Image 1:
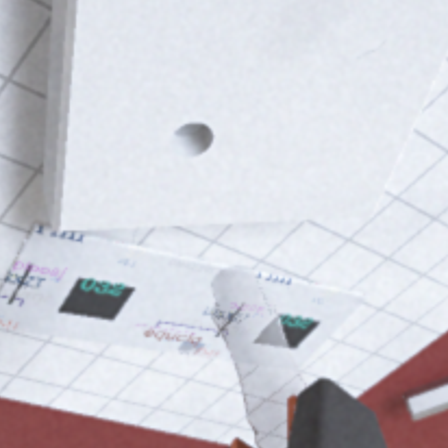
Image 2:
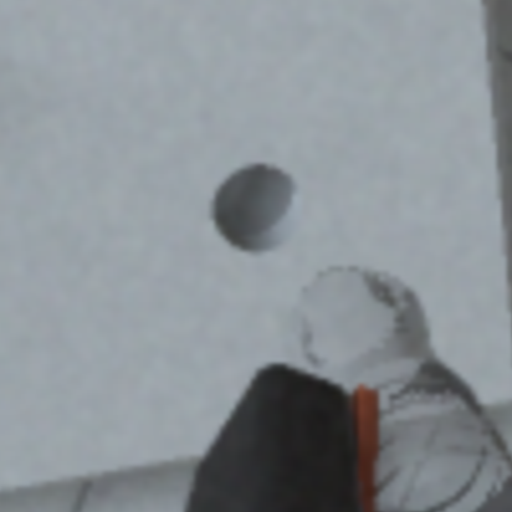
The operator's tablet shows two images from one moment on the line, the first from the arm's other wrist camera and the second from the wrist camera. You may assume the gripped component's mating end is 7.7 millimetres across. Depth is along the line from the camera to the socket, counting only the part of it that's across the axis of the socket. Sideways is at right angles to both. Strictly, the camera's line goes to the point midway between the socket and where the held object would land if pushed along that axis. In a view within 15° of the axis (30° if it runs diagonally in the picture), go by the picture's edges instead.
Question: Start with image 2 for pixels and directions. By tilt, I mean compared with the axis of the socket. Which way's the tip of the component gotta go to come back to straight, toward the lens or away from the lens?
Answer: Toward

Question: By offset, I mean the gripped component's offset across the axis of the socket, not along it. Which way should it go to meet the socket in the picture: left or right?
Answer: Left
